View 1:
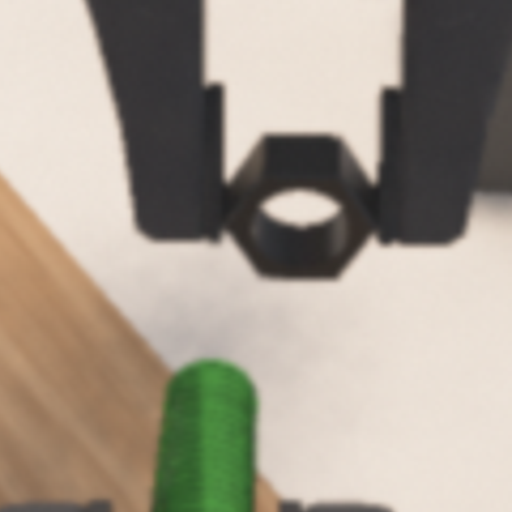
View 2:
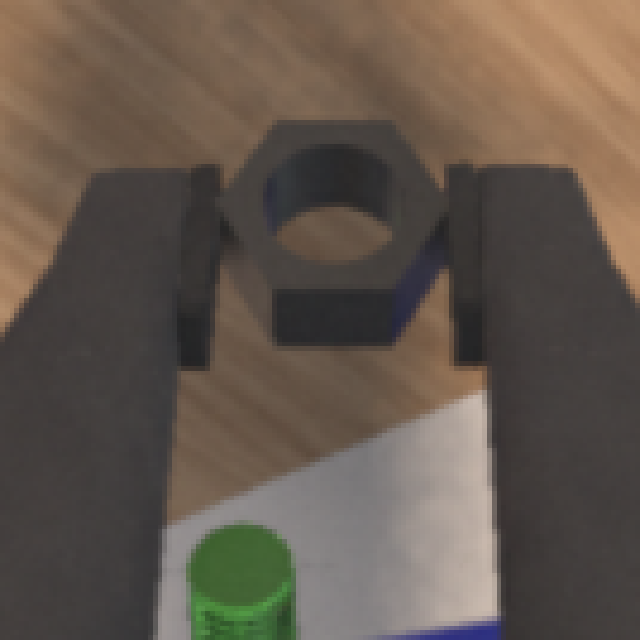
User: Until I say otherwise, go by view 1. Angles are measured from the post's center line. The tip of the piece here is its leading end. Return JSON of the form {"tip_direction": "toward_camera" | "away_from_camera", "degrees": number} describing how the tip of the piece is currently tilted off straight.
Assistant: {"tip_direction": "away_from_camera", "degrees": 11.0}
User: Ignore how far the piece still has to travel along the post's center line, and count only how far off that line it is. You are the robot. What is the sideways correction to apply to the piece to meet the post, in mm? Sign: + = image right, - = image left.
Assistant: -7 mm
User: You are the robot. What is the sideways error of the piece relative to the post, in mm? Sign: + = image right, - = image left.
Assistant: +7 mm
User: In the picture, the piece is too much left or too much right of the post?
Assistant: Too much right
